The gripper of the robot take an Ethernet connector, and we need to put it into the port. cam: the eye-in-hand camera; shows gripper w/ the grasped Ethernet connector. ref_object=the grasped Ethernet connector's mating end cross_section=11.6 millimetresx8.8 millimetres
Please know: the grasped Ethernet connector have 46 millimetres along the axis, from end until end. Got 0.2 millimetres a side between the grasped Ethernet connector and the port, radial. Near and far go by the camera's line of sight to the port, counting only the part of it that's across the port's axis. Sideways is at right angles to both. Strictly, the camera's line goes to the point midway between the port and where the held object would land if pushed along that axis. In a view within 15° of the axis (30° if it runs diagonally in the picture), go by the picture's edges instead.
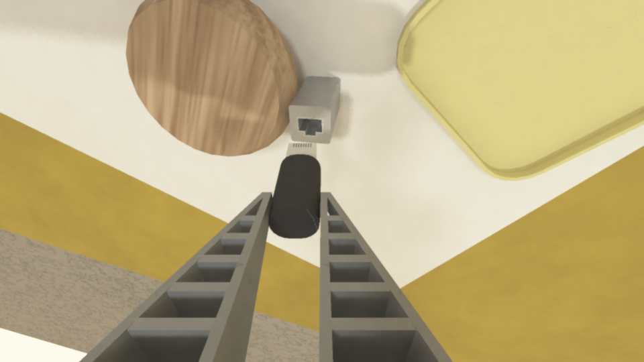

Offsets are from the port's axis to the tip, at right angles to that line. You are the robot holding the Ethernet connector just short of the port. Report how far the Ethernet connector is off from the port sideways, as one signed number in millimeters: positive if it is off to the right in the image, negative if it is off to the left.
+1.2 mm
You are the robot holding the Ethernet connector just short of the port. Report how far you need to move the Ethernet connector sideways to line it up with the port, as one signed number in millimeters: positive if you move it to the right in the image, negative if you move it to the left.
-1.2 mm
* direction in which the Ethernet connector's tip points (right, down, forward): [0.00, -0.56, 0.83]
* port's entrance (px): (310, 125)
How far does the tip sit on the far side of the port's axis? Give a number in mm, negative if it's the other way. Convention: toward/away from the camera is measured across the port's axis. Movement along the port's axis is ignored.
-2.3
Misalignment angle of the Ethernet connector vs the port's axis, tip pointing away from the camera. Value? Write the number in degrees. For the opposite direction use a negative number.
8
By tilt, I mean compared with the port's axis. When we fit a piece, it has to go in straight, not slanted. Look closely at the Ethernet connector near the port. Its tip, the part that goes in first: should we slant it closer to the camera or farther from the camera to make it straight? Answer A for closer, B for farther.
A
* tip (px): (303, 149)
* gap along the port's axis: 25.7 mm
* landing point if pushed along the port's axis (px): (314, 122)
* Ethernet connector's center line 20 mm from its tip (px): (299, 175)
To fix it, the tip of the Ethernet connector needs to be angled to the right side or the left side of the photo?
It needs to be angled to the right side.
